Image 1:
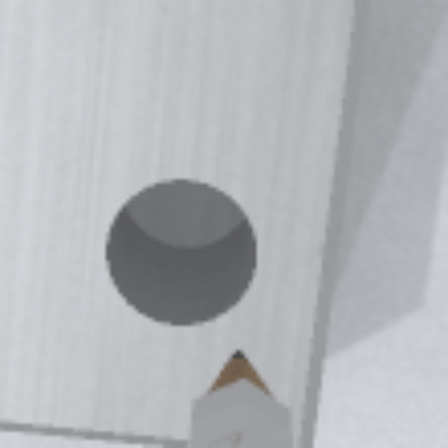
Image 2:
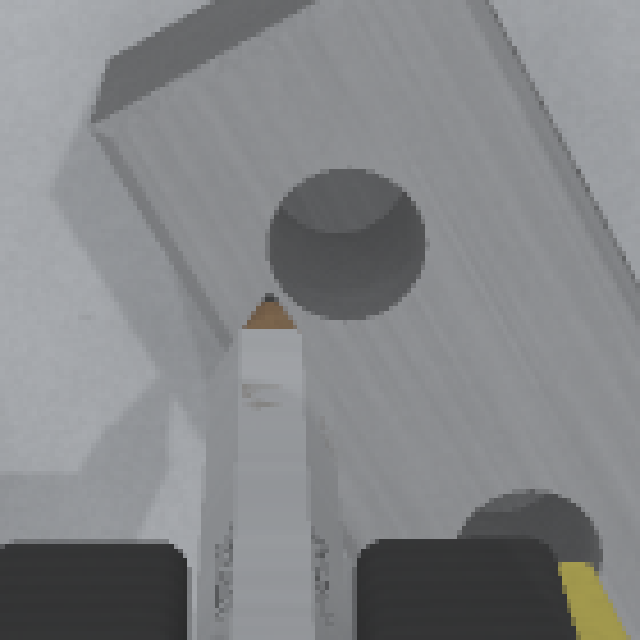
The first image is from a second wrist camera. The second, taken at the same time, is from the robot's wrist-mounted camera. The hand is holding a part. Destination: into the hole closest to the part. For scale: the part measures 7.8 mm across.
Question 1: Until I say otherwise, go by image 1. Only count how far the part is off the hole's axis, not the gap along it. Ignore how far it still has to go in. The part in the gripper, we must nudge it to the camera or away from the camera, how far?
To the camera, 3.7 mm.
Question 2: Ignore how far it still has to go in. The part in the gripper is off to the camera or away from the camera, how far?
Away from the camera, 3.7 mm.
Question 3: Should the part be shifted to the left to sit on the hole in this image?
Yes
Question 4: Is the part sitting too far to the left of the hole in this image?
No
